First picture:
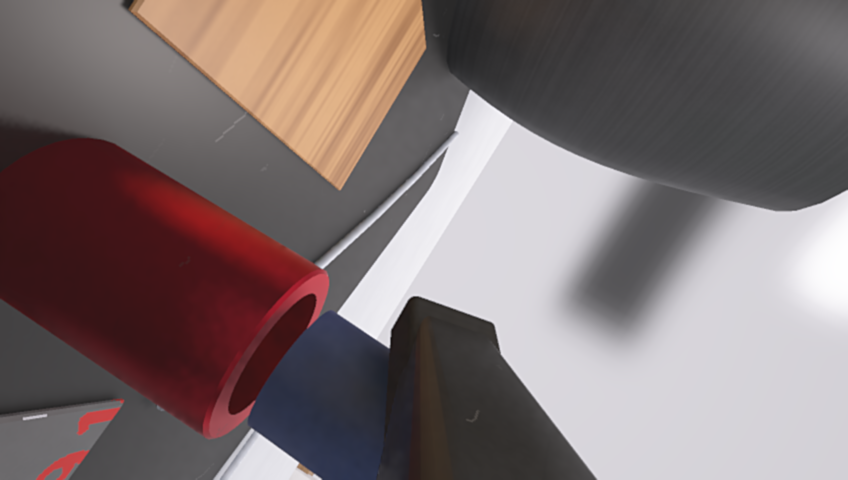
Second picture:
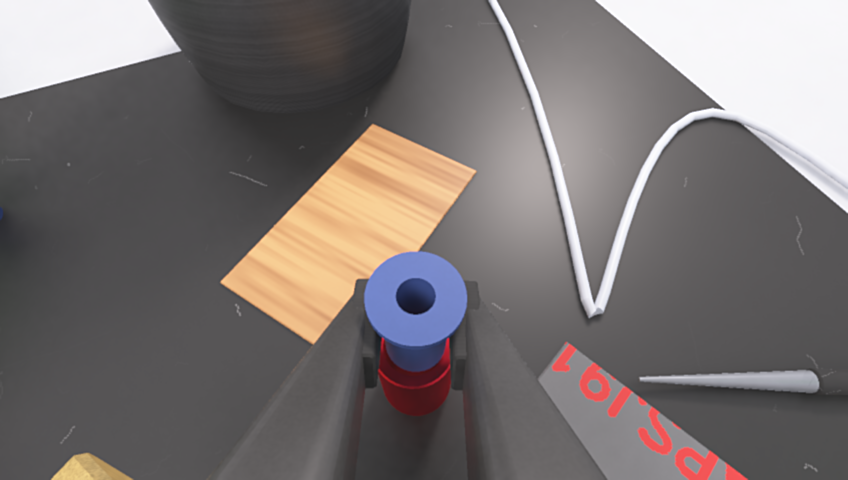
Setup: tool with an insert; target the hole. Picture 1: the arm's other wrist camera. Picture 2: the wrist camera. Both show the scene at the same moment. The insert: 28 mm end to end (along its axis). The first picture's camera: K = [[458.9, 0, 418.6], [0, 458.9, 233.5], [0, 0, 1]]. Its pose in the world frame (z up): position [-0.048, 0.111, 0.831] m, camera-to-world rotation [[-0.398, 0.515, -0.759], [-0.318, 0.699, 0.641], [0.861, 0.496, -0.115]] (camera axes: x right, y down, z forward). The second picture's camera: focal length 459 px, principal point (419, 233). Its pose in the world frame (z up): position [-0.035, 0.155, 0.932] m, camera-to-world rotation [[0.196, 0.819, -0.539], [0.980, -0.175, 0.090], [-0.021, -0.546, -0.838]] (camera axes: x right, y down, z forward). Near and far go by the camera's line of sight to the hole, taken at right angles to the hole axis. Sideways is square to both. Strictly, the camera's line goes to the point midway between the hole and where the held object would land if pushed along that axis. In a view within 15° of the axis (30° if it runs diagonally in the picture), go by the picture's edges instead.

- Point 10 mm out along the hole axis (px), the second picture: (412, 331)
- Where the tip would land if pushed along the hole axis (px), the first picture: (276, 354)
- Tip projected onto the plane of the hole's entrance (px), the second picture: (416, 344)
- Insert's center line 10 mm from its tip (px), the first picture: (365, 416)
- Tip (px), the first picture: (294, 366)
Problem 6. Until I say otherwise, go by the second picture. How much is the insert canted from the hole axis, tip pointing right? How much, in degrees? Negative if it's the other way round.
-1
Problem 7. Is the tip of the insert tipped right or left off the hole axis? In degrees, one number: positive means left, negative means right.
1
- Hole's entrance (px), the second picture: (413, 345)
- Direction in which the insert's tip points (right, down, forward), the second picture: [-0.01, 0.52, 0.85]
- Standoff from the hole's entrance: 3 mm
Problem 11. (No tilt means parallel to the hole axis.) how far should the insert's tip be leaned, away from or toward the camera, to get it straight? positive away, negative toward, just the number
-2°
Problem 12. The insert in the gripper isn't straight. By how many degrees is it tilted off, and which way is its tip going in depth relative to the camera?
2°, tip away from the camera
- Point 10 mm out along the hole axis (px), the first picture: (349, 398)
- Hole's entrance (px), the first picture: (276, 352)
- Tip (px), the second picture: (415, 341)
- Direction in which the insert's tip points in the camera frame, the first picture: [-0.84, -0.53, 0.13]
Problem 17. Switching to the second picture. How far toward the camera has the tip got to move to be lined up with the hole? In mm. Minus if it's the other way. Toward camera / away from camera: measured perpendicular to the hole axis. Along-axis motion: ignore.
0
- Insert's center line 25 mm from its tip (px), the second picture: (415, 301)
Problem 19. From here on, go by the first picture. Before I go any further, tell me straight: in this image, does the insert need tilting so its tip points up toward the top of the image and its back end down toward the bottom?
No
